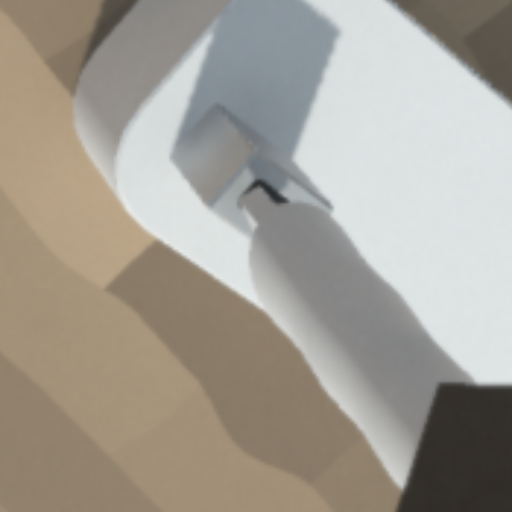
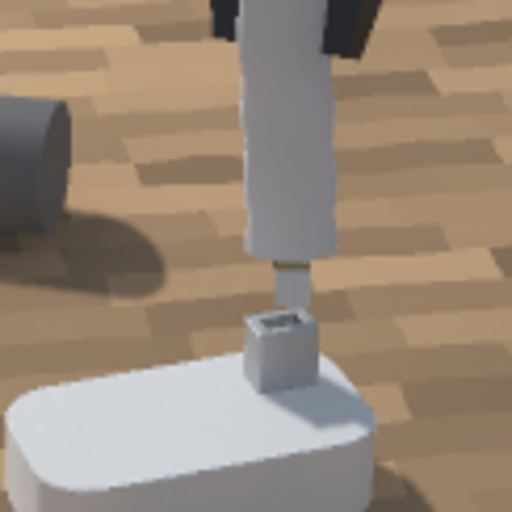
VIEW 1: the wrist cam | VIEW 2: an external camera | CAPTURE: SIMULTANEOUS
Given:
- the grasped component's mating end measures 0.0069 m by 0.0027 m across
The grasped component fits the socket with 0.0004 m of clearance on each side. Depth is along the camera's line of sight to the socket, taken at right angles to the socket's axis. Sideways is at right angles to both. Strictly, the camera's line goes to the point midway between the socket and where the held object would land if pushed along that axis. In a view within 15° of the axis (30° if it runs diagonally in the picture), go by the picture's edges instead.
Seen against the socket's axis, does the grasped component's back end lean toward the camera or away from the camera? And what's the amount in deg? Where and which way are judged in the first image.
away, 3 degrees

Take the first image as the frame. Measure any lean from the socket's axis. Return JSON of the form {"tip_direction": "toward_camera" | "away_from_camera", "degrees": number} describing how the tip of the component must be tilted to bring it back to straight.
{"tip_direction": "away_from_camera", "degrees": 3}

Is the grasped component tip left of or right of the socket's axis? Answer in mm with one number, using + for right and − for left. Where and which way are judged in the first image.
-1.4

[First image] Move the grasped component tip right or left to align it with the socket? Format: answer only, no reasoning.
right

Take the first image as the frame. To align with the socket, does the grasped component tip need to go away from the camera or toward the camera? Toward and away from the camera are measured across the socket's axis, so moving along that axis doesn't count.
away

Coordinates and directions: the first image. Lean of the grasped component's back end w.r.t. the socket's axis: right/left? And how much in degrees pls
0 degrees

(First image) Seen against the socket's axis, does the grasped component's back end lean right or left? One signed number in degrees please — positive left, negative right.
0

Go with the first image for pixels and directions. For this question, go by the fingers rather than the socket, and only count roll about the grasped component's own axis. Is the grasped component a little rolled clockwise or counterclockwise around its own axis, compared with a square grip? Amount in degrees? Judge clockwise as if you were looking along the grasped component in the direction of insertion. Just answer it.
counterclockwise, 21 degrees

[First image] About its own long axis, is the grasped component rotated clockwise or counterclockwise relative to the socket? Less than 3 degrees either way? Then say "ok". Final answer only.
clockwise

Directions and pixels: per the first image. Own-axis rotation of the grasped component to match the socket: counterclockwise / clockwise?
counterclockwise
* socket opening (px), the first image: (272, 209)
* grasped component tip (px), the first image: (260, 216)
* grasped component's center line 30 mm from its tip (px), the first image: (383, 367)
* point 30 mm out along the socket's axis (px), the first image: (385, 346)
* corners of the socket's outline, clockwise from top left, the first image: (258, 177), (309, 215), (287, 240), (235, 203)
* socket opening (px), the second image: (282, 320)
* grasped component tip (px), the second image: (293, 302)
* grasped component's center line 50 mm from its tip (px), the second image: (286, 64)
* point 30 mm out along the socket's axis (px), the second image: (286, 180)
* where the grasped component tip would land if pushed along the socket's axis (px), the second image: (293, 316)
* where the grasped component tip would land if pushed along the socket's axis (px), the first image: (250, 203)
